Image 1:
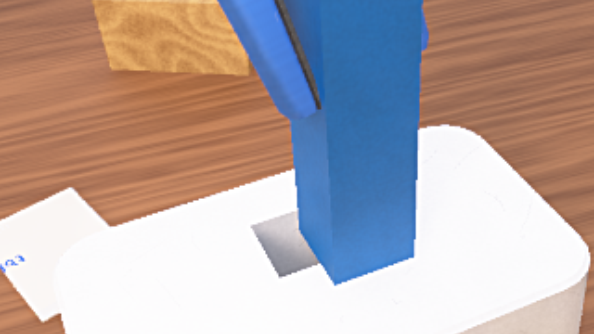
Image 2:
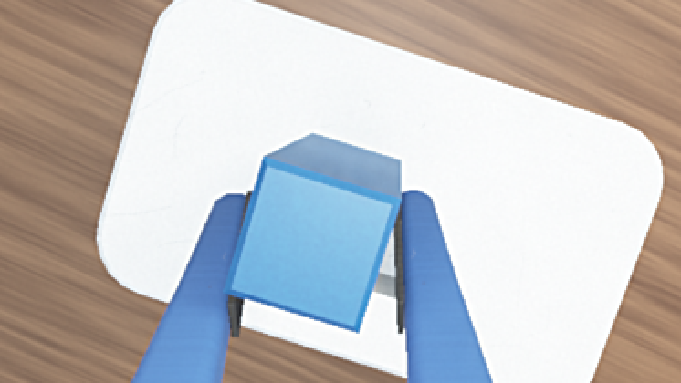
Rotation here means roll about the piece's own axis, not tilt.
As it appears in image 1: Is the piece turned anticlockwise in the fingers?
no

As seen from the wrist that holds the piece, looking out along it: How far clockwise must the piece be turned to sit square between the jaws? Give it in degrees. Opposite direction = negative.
-18

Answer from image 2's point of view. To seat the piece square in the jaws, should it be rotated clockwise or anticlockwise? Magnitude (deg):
anticlockwise, 18 degrees

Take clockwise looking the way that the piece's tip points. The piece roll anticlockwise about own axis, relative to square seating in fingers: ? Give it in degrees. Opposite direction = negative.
-18

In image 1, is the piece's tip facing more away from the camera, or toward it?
away
